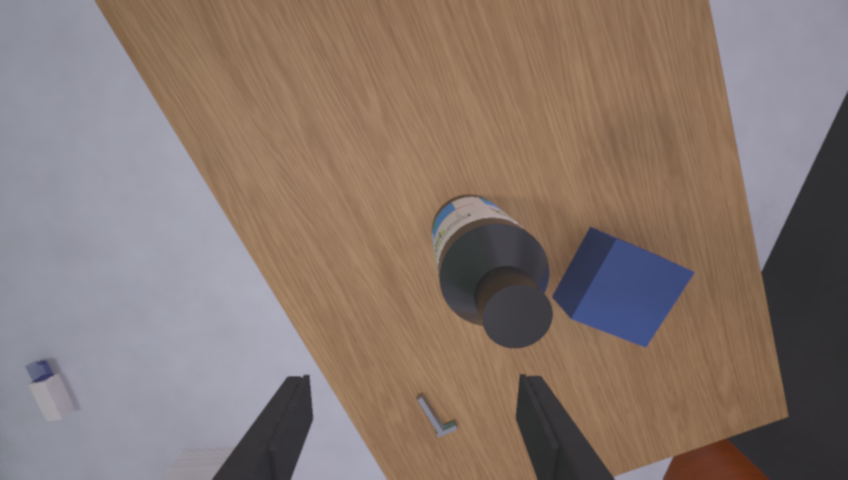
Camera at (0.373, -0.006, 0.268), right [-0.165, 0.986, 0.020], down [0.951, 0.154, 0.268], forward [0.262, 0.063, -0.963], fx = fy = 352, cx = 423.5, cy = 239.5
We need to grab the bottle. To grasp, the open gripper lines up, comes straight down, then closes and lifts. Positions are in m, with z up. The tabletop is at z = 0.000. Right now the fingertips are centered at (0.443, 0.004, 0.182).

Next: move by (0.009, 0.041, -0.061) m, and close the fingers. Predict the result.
It slips out as the fingers close.

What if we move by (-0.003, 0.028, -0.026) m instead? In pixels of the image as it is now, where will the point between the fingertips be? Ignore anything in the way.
(493, 349)

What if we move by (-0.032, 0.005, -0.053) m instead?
(440, 243)
